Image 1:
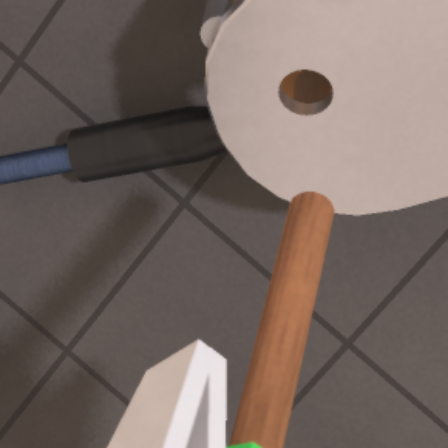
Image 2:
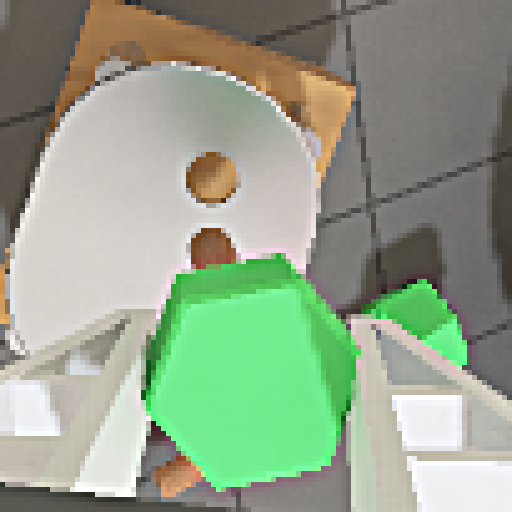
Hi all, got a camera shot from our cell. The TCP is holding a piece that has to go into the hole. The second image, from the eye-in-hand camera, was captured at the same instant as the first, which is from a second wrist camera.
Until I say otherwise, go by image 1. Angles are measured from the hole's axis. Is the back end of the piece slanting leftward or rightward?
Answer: It slants leftward.
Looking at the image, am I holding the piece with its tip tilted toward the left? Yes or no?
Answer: No
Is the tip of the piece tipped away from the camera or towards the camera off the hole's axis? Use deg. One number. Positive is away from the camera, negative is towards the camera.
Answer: 1
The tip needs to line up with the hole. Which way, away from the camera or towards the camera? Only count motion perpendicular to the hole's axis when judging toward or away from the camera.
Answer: away
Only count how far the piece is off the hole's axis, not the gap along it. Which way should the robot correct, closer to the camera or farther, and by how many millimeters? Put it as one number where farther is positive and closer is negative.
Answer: +2.2 mm
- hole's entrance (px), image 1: [305, 92]
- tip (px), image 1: [312, 207]
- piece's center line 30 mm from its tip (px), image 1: [264, 410]
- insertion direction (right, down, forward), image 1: [0.10, -0.72, 0.68]
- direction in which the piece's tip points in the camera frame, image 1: [0.18, -0.70, 0.69]
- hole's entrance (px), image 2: [212, 178]
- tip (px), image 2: [210, 248]
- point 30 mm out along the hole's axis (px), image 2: [210, 235]
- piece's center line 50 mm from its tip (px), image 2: [255, 381]
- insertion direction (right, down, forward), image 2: [-0.06, -0.26, 0.96]
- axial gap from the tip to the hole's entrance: 23.0 mm
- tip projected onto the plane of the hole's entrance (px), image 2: [211, 204]
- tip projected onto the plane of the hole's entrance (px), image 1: [326, 78]
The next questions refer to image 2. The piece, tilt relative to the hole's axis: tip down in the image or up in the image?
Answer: down
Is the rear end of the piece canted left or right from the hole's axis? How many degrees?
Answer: right, 4°
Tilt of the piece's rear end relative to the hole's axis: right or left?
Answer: right
